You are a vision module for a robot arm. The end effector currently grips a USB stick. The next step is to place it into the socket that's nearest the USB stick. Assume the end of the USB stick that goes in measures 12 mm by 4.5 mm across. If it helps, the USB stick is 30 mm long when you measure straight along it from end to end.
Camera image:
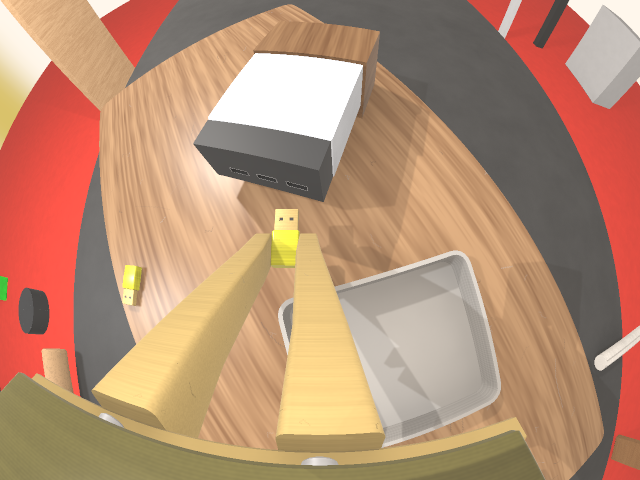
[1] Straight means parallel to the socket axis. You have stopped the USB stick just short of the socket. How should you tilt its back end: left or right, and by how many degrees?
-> Left, 17.8°
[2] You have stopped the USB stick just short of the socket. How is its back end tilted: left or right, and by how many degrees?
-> Right, 17.8°
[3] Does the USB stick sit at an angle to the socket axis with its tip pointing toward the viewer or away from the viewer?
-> Away
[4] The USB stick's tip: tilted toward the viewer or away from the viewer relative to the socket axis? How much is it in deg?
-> 6.6 deg away
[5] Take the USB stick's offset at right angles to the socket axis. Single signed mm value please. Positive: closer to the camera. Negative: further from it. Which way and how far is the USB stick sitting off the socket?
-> 4.6
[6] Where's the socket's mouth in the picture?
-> (296, 186)
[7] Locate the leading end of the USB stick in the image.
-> (287, 210)
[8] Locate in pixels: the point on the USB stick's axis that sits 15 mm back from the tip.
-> (286, 237)
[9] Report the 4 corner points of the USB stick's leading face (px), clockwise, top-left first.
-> (275, 208), (298, 208), (299, 211), (276, 212)
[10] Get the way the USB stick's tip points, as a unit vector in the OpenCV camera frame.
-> [0.00, -0.96, 0.28]
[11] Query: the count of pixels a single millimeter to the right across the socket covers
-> 1.8
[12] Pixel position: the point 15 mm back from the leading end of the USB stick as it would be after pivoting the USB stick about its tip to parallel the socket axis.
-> (276, 236)
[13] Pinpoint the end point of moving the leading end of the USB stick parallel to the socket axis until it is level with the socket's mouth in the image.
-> (298, 183)
